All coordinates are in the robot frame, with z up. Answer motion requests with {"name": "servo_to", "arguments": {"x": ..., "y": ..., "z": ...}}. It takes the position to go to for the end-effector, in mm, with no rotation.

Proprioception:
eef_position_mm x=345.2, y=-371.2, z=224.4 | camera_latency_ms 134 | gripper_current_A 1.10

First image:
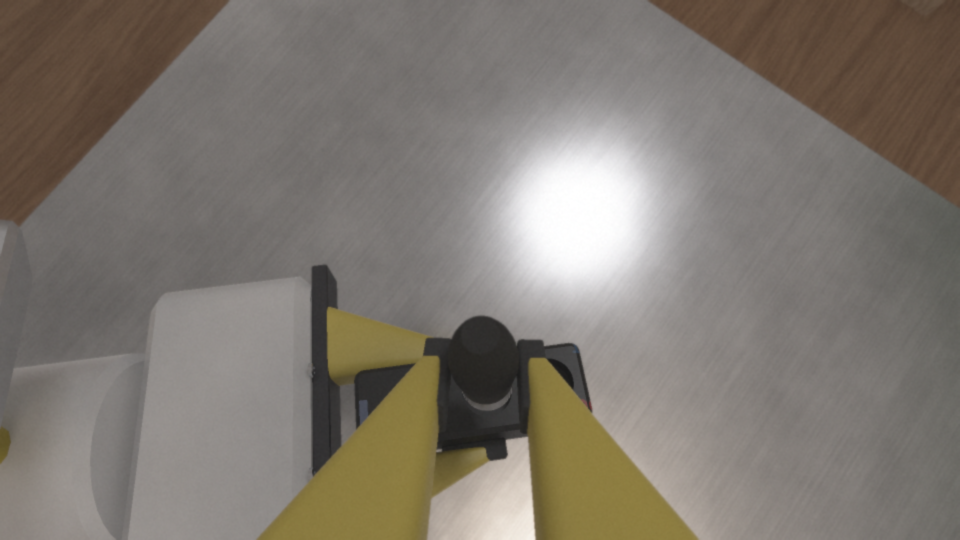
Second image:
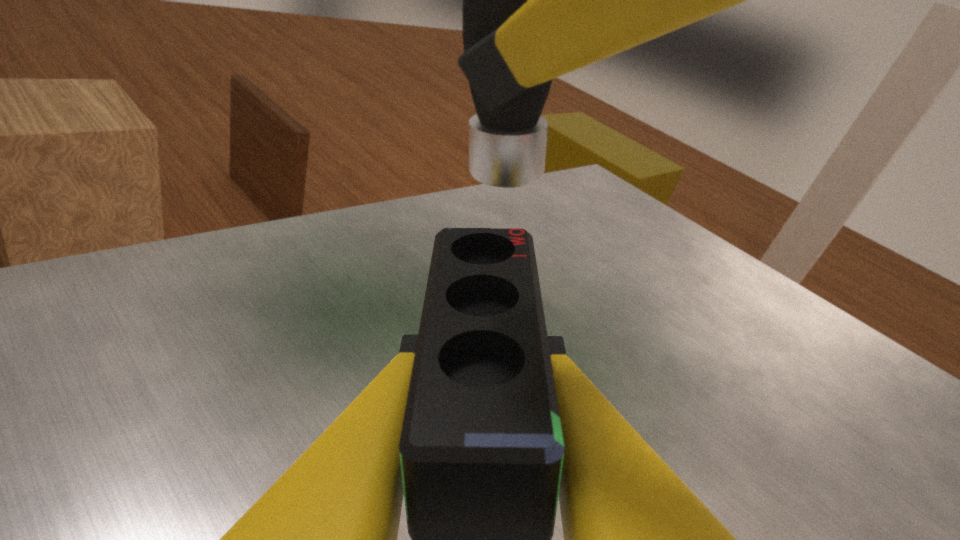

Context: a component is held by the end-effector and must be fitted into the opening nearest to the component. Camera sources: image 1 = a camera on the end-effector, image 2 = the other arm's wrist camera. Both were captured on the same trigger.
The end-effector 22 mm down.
{"name": "servo_to", "arguments": {"x": 345.2, "y": -371.2, "z": 202.4}}
